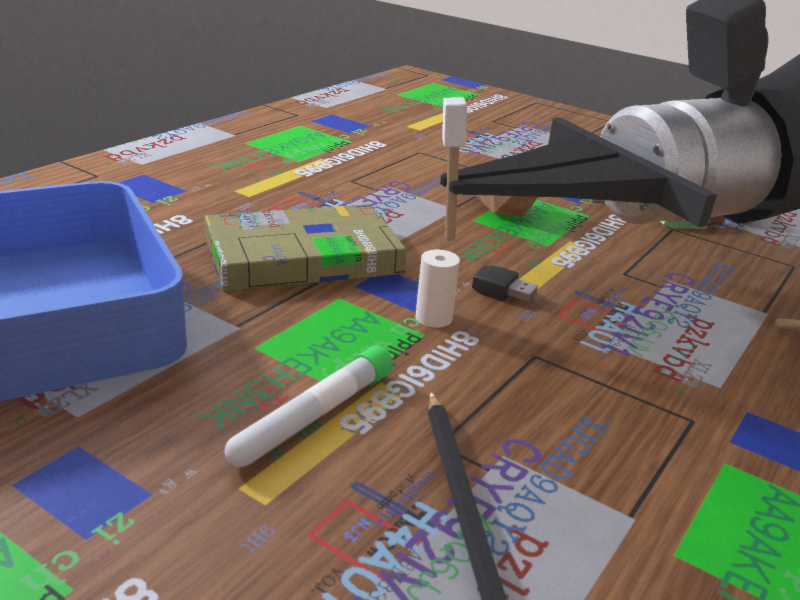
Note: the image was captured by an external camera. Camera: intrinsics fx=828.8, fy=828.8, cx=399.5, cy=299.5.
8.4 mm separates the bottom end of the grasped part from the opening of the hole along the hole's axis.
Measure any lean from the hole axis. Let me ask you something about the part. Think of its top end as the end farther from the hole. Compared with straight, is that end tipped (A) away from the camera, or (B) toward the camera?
B
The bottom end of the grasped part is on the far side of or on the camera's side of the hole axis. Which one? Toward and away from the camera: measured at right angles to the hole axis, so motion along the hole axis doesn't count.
Far side
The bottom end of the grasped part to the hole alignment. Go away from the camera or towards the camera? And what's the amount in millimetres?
Towards, 2 mm
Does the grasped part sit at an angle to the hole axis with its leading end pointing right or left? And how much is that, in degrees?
Right, 4 degrees
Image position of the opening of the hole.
(440, 258)
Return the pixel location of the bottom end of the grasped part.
(450, 240)
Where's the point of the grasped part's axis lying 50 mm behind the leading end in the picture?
(453, 137)
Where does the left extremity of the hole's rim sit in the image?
(434, 257)
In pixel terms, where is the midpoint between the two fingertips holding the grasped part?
(446, 184)
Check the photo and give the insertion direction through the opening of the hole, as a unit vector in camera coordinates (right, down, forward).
[-0.08, 0.87, 0.49]
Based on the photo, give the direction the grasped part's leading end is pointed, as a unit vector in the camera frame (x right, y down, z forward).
[0.00, 0.84, 0.55]
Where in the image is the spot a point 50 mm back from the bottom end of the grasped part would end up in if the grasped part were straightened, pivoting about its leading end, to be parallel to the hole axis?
(462, 135)
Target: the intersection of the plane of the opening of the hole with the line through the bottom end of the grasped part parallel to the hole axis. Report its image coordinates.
(448, 256)
